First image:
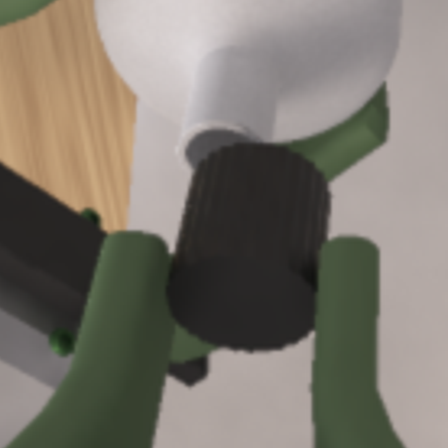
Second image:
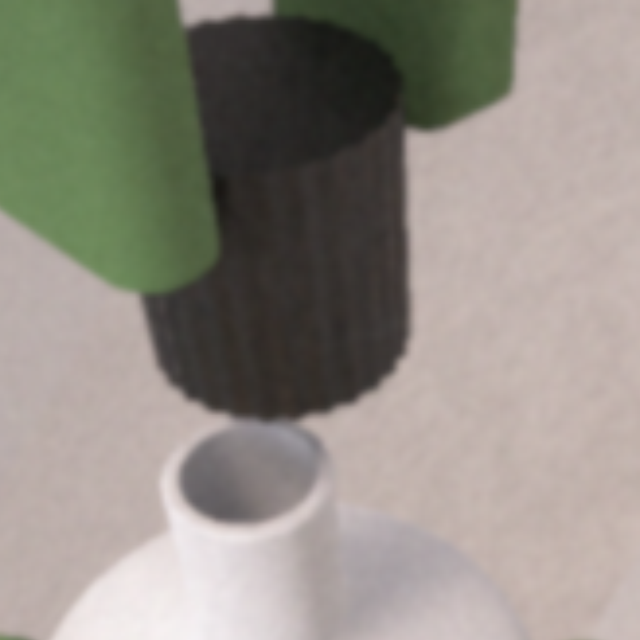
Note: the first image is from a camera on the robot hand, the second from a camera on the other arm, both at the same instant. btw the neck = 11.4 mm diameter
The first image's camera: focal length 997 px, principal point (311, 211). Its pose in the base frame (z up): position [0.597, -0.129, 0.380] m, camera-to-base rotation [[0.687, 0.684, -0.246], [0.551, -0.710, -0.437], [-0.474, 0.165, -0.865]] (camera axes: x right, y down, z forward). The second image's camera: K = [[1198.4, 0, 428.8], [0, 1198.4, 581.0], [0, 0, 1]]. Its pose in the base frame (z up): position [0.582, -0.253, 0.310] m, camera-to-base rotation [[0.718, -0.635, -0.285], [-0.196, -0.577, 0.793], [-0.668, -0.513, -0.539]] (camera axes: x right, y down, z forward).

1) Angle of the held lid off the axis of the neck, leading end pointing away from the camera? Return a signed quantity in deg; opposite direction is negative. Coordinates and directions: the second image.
0
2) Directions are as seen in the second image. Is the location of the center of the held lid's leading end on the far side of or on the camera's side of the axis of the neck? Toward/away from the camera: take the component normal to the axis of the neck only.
Far side
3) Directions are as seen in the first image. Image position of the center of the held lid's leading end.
(260, 193)
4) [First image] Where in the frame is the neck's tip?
(223, 156)
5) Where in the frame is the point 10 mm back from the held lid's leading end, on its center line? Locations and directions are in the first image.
(250, 259)
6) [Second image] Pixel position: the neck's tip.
(248, 472)
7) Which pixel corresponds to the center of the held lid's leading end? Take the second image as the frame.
(283, 332)
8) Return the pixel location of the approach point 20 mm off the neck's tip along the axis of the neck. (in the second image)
(203, 209)
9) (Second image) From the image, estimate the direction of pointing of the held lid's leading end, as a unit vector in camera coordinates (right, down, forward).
[0.01, 0.62, 0.78]
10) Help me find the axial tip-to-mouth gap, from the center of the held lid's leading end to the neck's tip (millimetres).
8
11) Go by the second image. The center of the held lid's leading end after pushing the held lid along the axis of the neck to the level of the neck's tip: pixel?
(294, 420)
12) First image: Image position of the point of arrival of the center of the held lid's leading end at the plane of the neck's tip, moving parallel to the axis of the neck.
(267, 149)
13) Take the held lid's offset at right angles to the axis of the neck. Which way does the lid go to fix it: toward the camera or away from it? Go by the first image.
Away from the camera, 2 mm.
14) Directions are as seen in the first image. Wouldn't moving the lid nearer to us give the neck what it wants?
No
